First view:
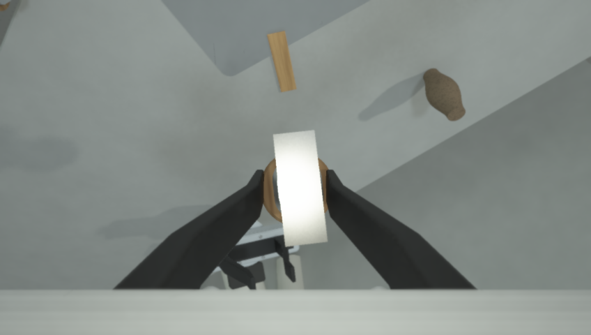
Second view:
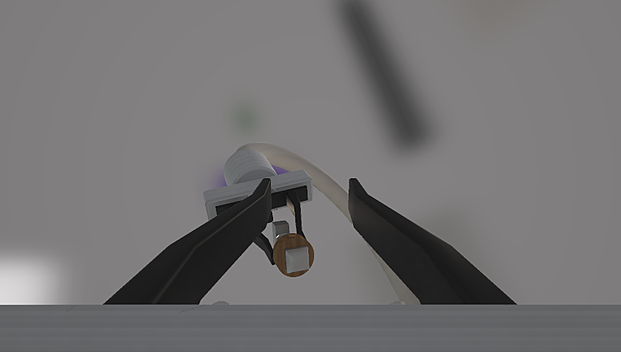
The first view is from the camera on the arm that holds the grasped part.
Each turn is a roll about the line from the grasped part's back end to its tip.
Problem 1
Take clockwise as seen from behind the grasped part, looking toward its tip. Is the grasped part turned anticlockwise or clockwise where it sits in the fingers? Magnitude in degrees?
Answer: Anticlockwise, 6°
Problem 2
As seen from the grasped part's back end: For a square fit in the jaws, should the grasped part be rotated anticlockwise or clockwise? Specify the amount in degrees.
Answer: Clockwise, 6°
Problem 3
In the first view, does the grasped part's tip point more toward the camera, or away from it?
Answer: Away
